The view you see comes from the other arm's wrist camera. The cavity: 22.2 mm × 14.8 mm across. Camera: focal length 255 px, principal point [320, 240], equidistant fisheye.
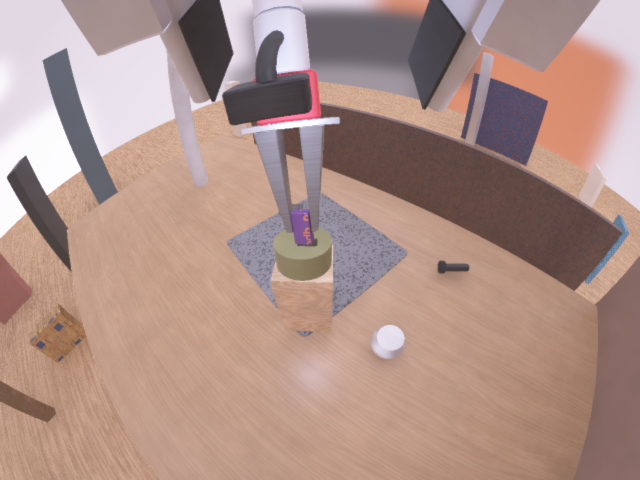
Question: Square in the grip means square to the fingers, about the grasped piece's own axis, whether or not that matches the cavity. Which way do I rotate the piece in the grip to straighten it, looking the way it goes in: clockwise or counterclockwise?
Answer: counterclockwise
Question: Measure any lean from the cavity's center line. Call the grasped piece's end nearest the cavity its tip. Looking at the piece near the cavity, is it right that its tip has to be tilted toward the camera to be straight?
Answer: No
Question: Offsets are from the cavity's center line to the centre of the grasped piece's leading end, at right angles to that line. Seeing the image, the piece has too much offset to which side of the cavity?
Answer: The left
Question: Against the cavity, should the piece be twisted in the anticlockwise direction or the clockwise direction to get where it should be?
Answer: anticlockwise
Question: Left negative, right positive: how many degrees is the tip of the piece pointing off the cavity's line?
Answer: 4°
